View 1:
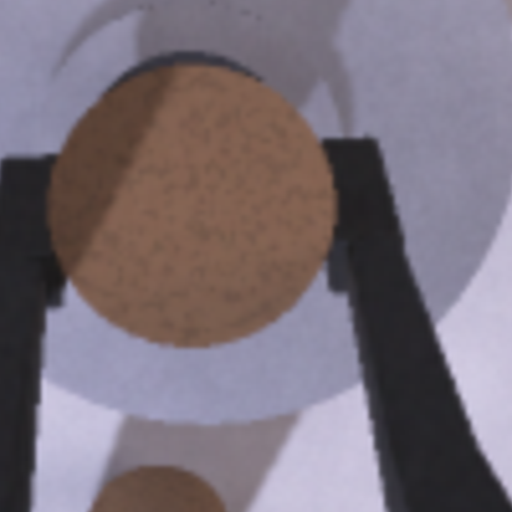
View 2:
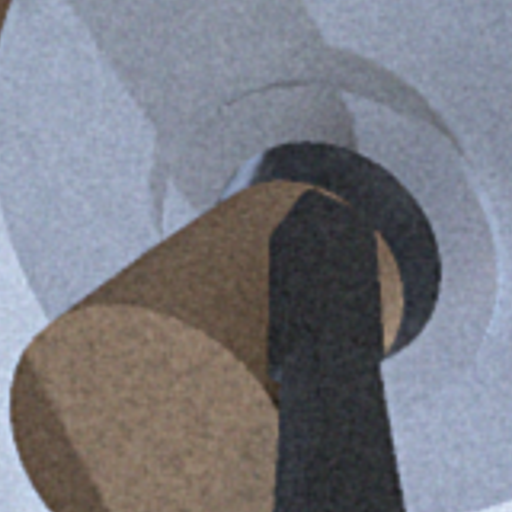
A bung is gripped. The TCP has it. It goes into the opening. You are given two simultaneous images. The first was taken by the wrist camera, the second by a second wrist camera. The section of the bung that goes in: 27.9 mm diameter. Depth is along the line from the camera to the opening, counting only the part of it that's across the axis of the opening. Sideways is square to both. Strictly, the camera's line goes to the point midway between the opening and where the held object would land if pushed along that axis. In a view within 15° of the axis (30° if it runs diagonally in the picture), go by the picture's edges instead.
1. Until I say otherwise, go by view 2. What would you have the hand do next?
It's lined up and straight, so push it straight in.
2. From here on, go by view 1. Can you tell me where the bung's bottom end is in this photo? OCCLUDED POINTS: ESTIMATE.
(189, 164)
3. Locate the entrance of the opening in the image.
(188, 157)
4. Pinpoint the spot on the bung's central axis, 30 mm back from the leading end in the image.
(191, 199)
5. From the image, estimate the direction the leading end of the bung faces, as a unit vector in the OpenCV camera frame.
[0.02, -0.01, 1.00]
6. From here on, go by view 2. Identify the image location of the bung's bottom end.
(297, 284)
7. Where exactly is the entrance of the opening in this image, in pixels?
(323, 257)
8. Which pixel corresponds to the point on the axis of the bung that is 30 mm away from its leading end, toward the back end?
(178, 416)
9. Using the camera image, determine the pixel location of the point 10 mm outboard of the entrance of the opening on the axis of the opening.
(290, 293)
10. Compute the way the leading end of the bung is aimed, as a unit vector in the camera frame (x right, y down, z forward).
[0.38, -0.38, 0.84]
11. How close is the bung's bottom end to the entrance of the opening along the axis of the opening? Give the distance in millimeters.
7.9 mm
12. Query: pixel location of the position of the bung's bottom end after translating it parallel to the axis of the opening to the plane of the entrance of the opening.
(322, 256)
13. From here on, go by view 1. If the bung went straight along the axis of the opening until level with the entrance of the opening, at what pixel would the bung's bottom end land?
(189, 156)
